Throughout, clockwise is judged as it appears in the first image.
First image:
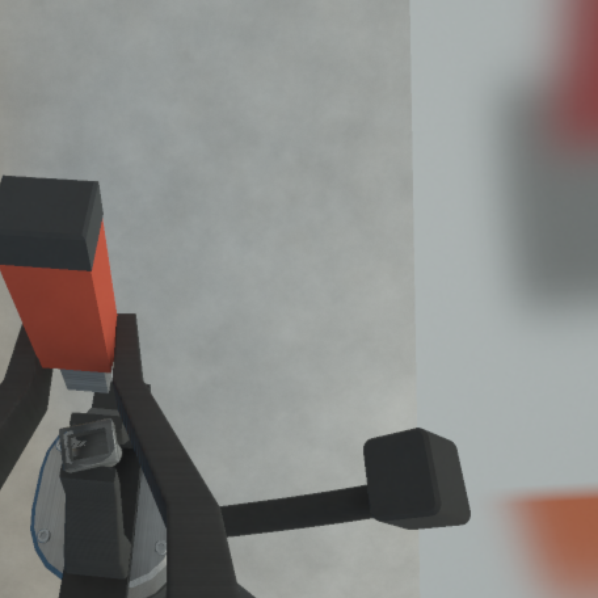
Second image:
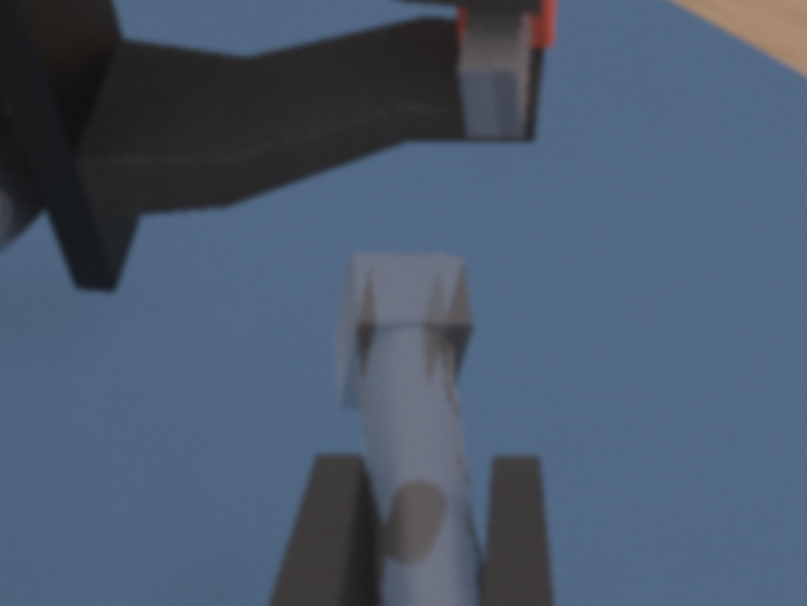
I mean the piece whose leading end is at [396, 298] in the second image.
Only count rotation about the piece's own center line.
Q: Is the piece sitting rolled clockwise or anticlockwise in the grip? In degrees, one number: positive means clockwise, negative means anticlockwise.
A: -17
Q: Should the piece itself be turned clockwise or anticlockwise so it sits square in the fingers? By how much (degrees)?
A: clockwise, 17°
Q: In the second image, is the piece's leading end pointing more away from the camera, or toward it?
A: away
